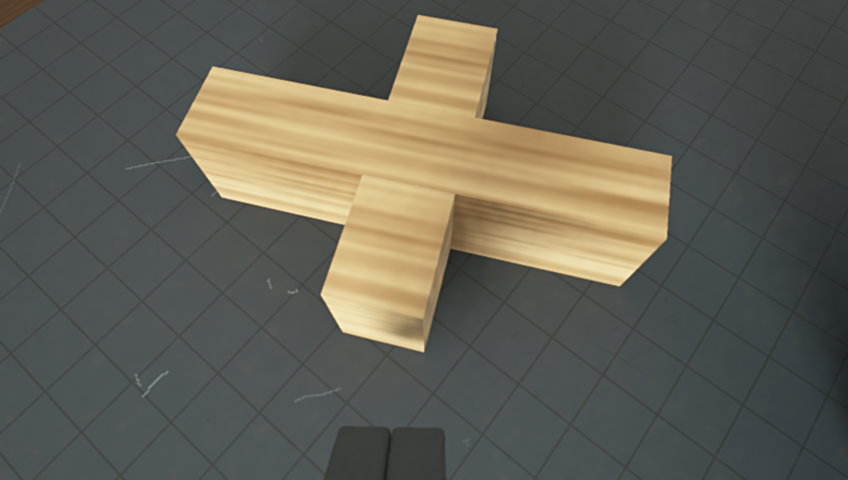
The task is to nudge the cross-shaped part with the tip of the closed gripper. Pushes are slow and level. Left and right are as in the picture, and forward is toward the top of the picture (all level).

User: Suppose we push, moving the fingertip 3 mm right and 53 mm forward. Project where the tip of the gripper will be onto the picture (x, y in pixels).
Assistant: (408, 196)

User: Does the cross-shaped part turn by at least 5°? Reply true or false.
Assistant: false
